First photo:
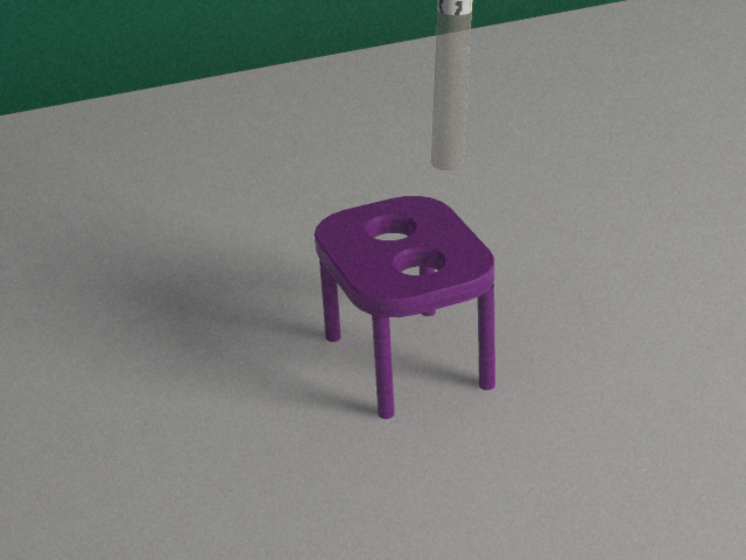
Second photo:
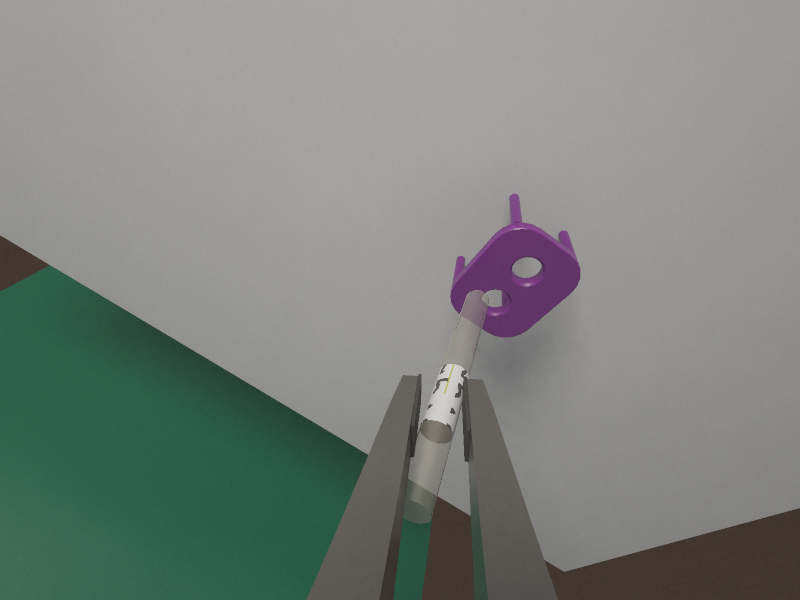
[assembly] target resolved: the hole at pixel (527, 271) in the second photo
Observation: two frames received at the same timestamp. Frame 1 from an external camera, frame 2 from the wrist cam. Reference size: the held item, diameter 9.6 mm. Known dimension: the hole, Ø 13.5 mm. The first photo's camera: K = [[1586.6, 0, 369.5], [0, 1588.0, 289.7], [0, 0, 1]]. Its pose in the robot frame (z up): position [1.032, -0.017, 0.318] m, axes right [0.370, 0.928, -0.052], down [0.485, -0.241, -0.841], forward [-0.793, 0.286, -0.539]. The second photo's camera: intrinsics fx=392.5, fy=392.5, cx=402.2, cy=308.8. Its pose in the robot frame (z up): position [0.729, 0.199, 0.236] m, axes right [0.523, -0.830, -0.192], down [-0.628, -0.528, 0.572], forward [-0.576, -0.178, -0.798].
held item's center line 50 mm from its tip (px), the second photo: (451, 382)
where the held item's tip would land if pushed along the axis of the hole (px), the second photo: (479, 273)
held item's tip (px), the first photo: (447, 164)
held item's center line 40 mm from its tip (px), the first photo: (453, 33)
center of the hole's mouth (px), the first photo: (419, 261)
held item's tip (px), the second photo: (477, 298)
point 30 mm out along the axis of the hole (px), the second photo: (531, 310)
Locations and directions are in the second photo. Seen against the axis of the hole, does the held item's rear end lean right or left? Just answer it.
left
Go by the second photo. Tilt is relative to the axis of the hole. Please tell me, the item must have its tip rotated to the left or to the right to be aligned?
To the left.
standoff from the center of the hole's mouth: 21 mm
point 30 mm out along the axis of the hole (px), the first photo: (415, 170)
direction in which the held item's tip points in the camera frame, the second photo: [0.31, -0.55, 0.77]
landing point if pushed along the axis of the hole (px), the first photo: (449, 227)
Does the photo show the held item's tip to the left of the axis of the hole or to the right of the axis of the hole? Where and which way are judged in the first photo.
right
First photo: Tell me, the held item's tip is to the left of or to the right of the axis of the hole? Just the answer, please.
right
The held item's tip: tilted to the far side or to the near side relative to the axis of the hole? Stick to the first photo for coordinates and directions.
near side
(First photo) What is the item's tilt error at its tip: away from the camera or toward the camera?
The tip is off by 6° toward the camera.
